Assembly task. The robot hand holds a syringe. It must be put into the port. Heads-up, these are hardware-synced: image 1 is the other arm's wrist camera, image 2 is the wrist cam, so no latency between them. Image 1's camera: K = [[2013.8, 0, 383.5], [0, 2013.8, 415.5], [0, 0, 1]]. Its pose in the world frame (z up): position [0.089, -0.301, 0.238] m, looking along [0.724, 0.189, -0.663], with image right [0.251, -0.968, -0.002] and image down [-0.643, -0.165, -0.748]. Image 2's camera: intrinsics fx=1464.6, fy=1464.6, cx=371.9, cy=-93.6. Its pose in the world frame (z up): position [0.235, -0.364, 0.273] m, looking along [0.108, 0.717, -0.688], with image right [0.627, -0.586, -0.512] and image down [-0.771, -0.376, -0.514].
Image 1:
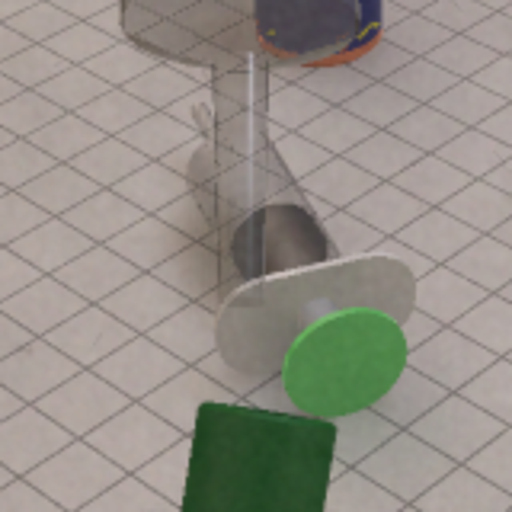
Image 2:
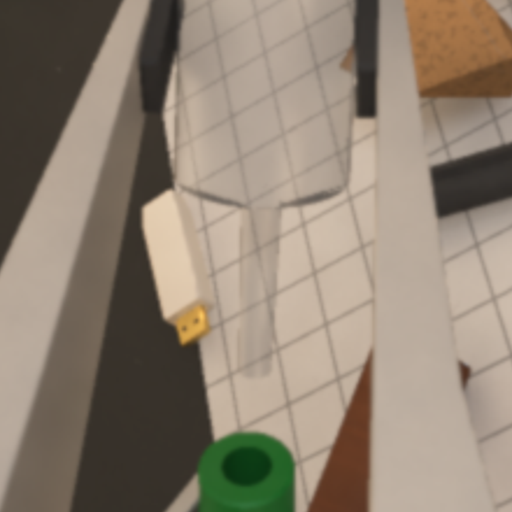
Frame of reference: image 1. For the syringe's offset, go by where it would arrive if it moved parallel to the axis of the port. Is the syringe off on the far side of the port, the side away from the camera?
Yes
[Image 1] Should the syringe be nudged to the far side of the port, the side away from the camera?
No
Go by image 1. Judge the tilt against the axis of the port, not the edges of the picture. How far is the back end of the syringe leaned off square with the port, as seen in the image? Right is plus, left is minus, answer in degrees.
-9°
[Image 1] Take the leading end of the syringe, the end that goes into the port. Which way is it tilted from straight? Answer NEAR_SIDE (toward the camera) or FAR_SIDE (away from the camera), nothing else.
NEAR_SIDE
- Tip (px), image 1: (241, 301)
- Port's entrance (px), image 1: (268, 412)
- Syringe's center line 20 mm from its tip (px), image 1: (240, 59)
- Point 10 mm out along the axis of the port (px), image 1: (290, 281)
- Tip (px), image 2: (254, 370)
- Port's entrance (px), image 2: (246, 465)
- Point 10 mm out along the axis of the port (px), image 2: (245, 398)
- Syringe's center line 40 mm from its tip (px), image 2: (268, 20)
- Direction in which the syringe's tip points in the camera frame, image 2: [-0.05, 0.98, 0.17]
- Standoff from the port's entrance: 8.0 mm
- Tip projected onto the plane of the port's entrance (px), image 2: (255, 423)
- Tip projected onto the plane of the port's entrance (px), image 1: (224, 403)
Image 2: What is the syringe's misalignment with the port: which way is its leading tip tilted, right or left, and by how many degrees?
Left, 3 degrees
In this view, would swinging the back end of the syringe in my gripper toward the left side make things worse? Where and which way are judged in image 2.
No
